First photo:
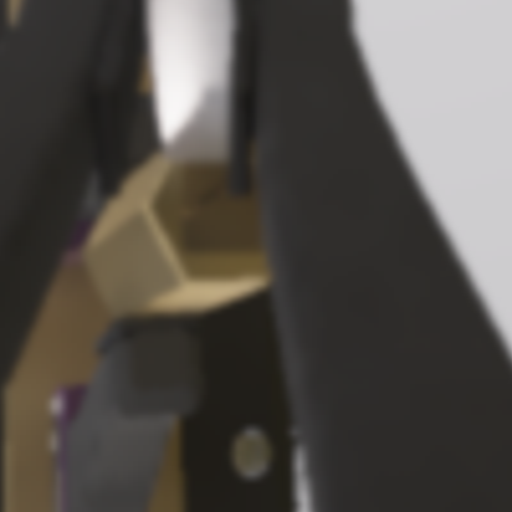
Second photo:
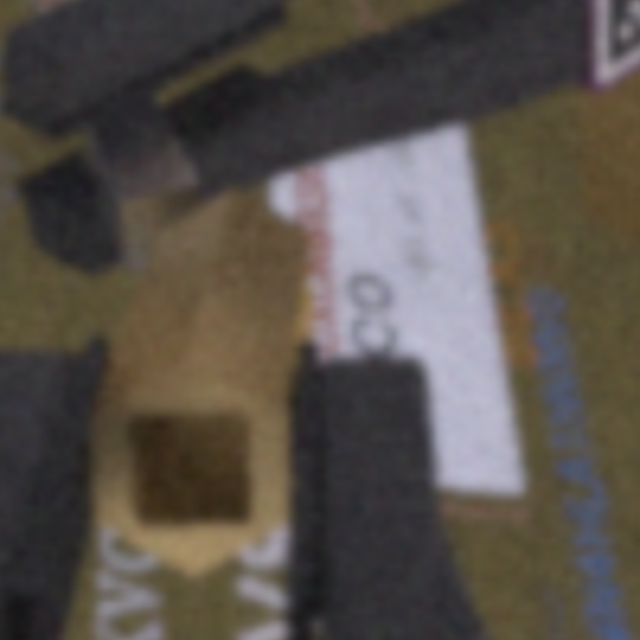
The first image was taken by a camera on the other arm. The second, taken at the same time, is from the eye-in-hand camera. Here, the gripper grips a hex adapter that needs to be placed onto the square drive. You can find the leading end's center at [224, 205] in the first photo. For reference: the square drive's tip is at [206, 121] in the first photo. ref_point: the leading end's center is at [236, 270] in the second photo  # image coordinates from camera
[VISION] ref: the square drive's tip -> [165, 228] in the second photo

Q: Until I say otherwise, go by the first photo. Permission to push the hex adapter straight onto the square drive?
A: No. Swing the hex adapter's rear end 13.7° right and 20.7° towards the camera, pivoting on its leading end. Twist it 5.5° counterclockwise, as seen from its rear end. Shift the hex adapter 1 mm left and 4 mm away from the camera. Then slide it straight on.
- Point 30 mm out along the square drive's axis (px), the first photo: [221, 296]
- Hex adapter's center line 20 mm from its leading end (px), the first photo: [173, 237]
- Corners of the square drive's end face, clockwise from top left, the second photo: [119, 203], [201, 183], [210, 252], [130, 274]
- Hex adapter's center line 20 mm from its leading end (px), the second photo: [211, 381]
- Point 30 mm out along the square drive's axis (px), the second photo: [282, 488]
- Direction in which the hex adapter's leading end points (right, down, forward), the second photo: [0.03, -0.13, 0.99]
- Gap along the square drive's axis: 5 mm
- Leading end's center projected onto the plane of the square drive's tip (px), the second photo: [217, 231]
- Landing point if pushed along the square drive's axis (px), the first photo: [222, 169]
